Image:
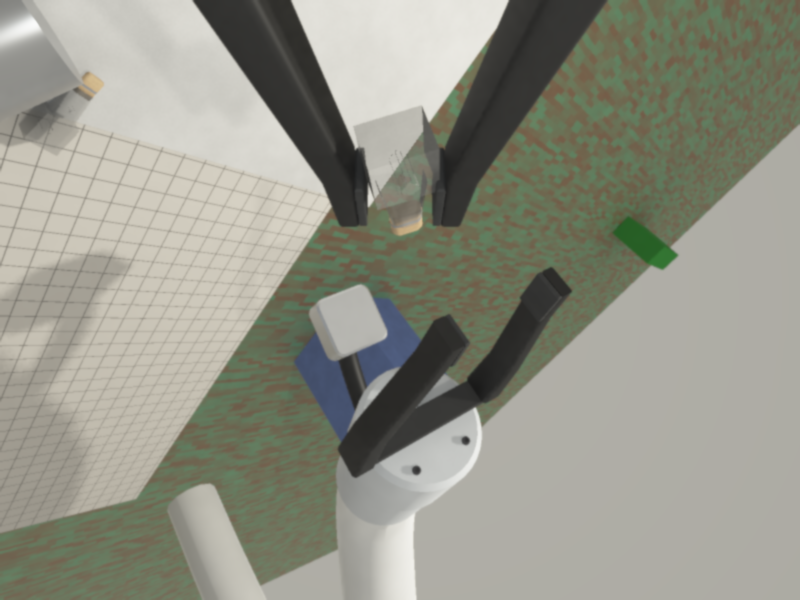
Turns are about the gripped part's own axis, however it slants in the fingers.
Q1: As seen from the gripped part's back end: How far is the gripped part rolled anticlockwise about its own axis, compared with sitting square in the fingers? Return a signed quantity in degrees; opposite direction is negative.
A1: 17
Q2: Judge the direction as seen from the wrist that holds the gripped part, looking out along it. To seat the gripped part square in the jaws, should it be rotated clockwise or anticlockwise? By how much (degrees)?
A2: clockwise, 17°
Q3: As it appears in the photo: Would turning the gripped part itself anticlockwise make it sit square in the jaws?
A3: no
